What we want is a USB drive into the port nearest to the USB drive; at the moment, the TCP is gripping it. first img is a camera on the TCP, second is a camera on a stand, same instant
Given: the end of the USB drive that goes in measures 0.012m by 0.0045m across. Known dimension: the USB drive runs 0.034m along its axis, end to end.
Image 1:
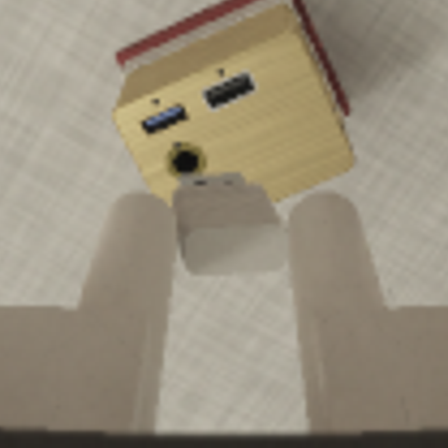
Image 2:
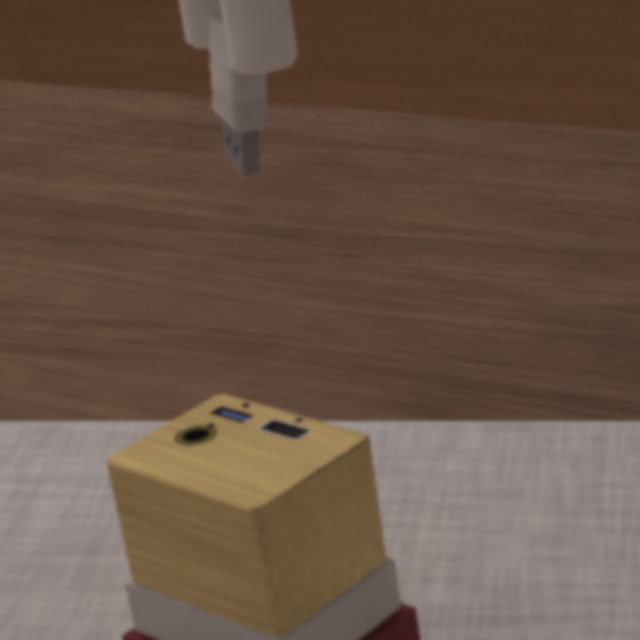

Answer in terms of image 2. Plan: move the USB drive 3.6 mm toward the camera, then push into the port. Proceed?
No. Swing the USB drive's rear end 6° left and 7° away from the camera, pivoting on its leading end. Roll it 25° counterclockwise, as seen from its rear end. Then make that move, and slide it straight in.
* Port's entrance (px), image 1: [229, 90]
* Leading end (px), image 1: [210, 184]
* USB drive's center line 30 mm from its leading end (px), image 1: [232, 240]
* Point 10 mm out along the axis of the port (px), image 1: [229, 102]
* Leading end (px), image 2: [242, 165]
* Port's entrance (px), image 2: [284, 429]
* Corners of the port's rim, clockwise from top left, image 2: [259, 428], [273, 420], [310, 430], [296, 439]
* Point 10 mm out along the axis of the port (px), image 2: [278, 394]
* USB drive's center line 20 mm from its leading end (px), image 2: [238, 85]
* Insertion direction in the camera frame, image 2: [0.11, 0.88, 0.46]
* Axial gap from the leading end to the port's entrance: 68.7 mm
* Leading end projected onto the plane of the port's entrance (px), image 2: [284, 423]
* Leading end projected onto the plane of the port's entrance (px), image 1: [216, 86]
